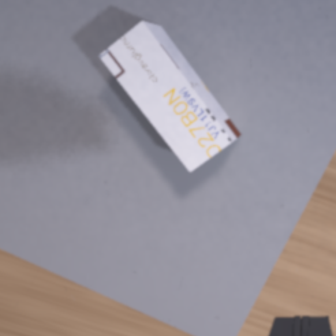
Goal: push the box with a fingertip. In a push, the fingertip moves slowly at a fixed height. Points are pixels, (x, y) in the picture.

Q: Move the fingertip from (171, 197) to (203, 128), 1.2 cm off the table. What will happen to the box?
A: It slides, and turns counterclockwise by about 30° (seen from above).
